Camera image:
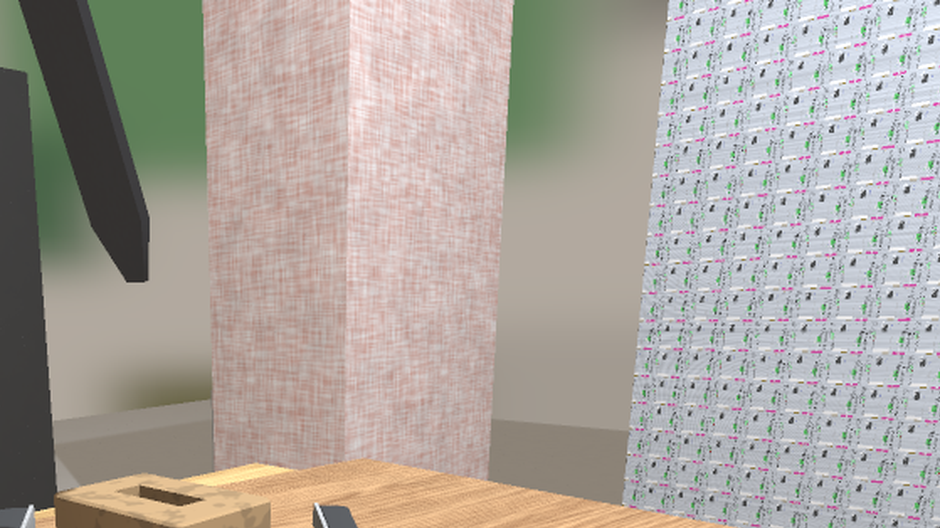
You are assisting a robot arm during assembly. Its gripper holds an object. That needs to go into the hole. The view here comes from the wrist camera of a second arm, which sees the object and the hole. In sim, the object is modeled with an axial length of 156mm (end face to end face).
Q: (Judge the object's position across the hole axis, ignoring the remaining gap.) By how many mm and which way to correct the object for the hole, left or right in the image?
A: 1.6 mm right

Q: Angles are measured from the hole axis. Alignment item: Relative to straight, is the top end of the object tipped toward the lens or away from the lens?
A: The top end is tipped 14° toward the lens.

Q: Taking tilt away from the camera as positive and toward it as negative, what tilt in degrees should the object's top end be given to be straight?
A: +14°

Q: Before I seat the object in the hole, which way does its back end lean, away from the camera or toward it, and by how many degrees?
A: Toward the camera, by 14 degrees.

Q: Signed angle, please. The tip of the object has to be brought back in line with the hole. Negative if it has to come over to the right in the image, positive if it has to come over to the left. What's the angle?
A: 14°
